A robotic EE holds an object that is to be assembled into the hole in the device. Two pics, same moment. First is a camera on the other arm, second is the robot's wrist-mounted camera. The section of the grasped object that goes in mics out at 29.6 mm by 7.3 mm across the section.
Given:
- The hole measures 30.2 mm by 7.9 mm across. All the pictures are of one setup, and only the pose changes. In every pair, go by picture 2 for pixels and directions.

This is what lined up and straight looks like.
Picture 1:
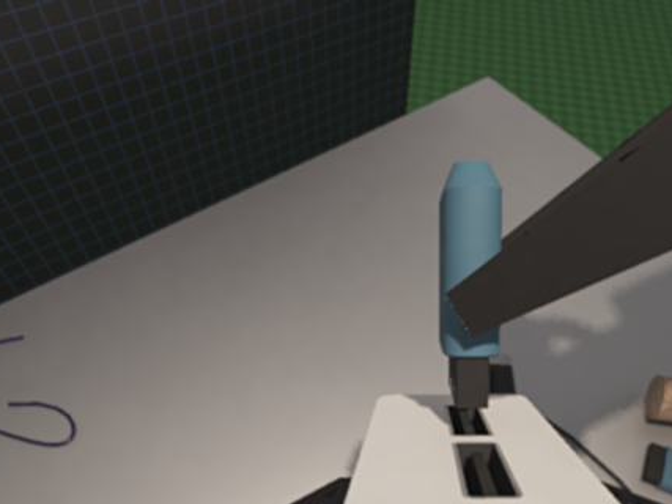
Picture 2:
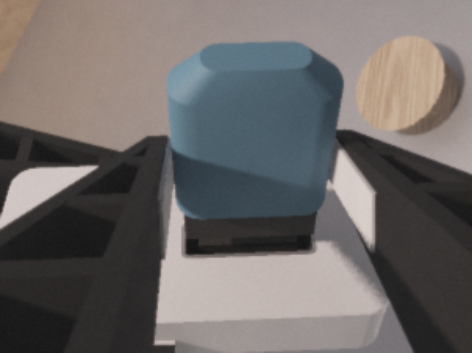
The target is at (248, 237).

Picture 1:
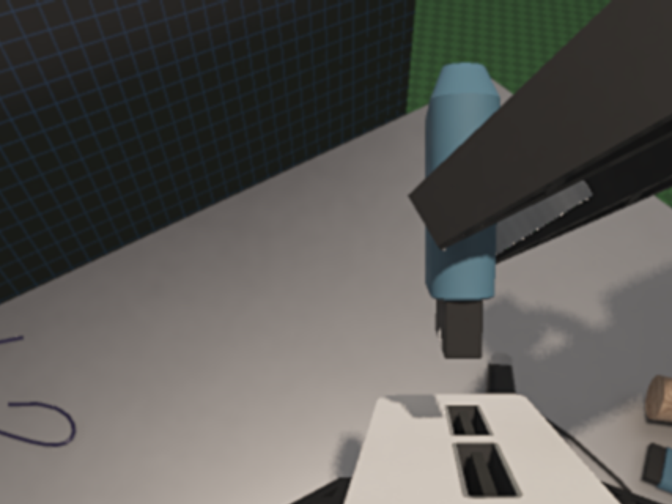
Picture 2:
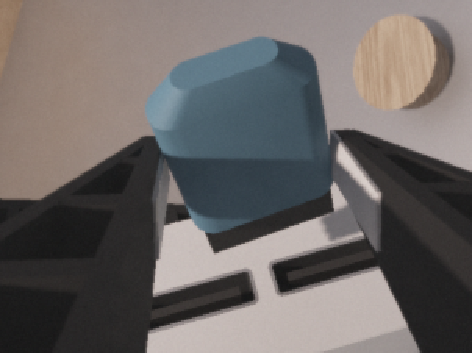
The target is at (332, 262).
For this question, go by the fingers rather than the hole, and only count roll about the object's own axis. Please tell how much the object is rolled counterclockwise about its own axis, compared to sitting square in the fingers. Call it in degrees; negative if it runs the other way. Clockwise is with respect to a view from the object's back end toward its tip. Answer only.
12

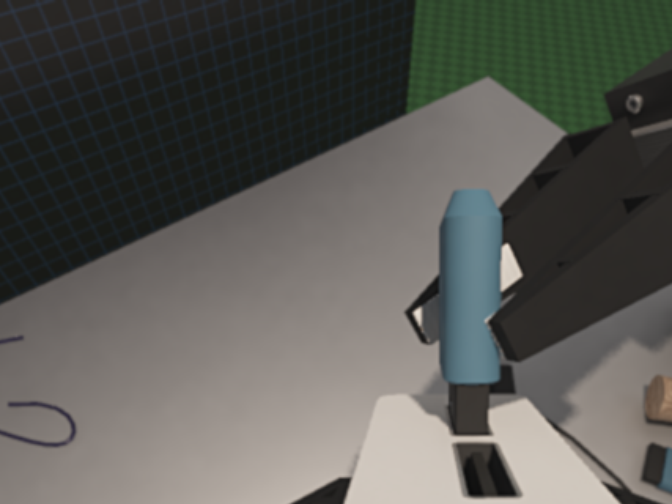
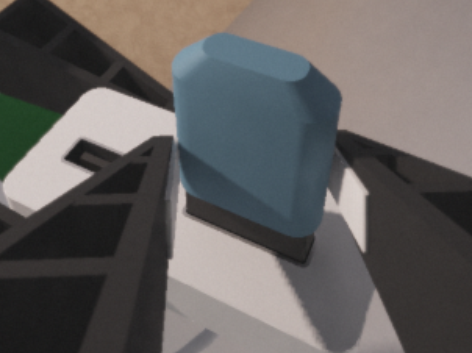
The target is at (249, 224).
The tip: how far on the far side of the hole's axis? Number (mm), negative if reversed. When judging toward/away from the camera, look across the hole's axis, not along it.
0.0
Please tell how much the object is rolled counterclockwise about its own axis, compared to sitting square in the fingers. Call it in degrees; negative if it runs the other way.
-29

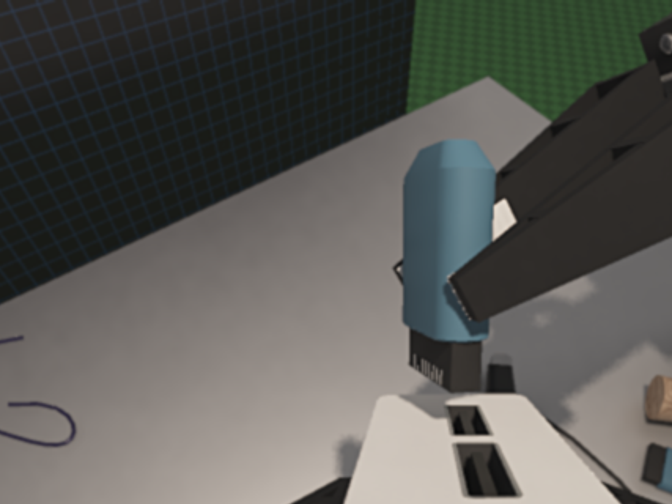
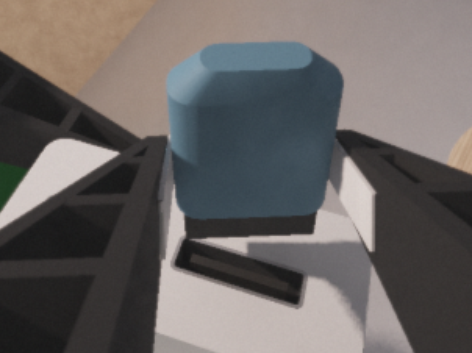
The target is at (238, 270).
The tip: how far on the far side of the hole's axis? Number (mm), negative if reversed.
6.0
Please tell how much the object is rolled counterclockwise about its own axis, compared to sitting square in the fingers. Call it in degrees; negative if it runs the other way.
0

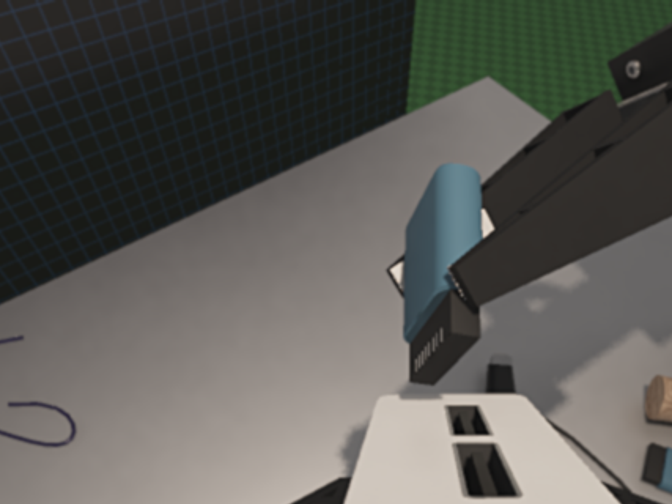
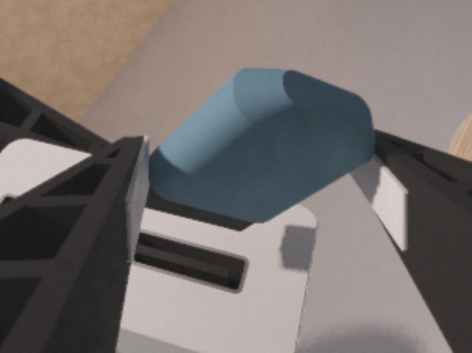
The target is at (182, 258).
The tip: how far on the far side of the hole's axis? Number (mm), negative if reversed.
5.4
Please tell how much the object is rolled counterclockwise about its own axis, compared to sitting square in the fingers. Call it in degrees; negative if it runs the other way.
-3
